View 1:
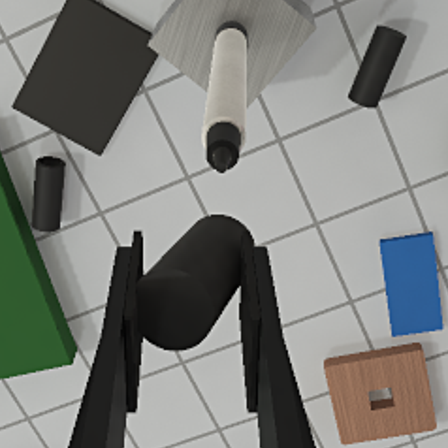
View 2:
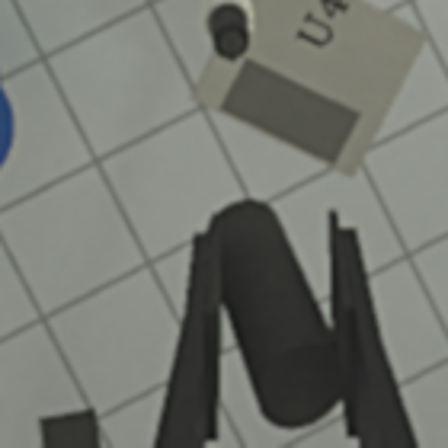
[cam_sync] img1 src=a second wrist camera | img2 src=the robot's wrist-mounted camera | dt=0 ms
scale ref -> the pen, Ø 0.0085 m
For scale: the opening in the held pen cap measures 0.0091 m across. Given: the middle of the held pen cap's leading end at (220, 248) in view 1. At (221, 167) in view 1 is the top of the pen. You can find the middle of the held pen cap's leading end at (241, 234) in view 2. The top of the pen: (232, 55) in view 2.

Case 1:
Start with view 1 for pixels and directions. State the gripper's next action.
Swing the held pen cap's tail end 12 degrees right and 8 degrees away from the camera, pivoting on its leading end. Move the held pen cap 0.9 mm left and 6.6 mm away from the camera. Then guide it straight on.
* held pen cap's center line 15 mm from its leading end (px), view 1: (197, 277)
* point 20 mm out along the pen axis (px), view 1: (218, 204)
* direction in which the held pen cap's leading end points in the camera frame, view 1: [0.26, -0.26, 0.93]
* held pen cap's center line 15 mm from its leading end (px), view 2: (270, 306)
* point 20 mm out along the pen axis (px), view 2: (237, 97)
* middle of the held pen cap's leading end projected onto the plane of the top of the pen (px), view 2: (227, 89)
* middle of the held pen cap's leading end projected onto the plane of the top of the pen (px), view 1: (227, 139)
